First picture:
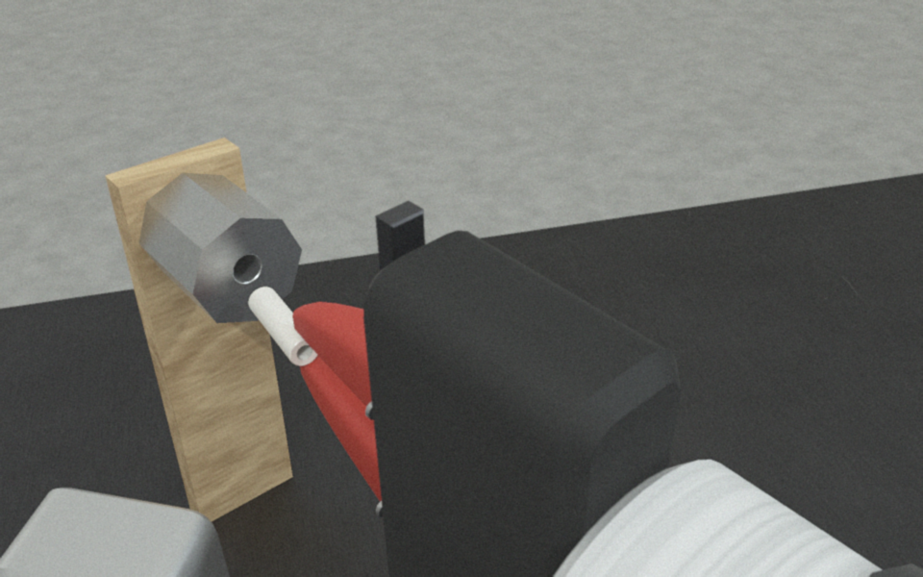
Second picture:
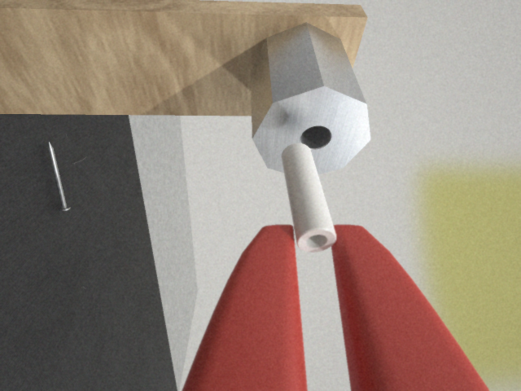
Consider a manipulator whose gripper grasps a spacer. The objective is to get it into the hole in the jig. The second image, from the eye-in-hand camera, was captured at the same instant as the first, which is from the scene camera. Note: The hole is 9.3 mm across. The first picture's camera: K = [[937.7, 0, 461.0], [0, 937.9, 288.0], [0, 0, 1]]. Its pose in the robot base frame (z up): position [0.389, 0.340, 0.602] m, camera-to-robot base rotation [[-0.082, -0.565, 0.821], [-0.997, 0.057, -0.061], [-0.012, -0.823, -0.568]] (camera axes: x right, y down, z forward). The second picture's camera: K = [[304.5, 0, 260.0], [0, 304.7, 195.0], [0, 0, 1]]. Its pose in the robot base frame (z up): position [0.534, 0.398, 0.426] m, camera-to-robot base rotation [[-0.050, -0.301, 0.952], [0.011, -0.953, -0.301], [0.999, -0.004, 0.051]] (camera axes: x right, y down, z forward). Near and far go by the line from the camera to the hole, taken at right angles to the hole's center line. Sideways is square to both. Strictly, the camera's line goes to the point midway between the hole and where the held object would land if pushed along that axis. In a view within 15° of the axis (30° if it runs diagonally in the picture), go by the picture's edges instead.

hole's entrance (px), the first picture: (247, 268)
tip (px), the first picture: (262, 300)
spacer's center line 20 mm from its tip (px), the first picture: (289, 333)
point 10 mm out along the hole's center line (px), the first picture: (264, 283)
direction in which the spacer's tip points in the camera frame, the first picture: [-0.53, -0.46, 0.72]
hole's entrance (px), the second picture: (315, 138)
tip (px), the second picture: (296, 155)
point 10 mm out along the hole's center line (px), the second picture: (320, 161)
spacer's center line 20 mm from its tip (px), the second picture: (308, 205)
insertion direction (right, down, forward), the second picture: [-0.03, -0.79, 0.61]
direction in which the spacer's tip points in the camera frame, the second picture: [-0.06, -0.70, 0.71]
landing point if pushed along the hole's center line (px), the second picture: (293, 137)
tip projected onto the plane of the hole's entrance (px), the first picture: (249, 288)

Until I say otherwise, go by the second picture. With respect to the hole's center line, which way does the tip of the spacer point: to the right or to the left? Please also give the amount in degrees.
4° left

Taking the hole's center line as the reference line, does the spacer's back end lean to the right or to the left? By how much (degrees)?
4° right

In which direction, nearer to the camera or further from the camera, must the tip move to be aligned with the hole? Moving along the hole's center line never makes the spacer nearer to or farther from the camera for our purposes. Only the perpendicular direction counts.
further

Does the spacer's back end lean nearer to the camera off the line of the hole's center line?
yes

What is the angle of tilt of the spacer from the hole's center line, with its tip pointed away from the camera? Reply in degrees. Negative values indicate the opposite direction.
+7

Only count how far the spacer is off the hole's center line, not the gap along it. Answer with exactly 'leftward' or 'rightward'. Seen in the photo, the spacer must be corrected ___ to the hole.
rightward

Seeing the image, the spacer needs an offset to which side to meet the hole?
The right

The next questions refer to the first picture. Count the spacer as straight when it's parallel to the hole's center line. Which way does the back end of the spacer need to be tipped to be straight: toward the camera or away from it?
The back end needs to be tipped away from the camera.

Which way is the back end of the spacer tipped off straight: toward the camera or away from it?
The back end is tipped toward the camera.
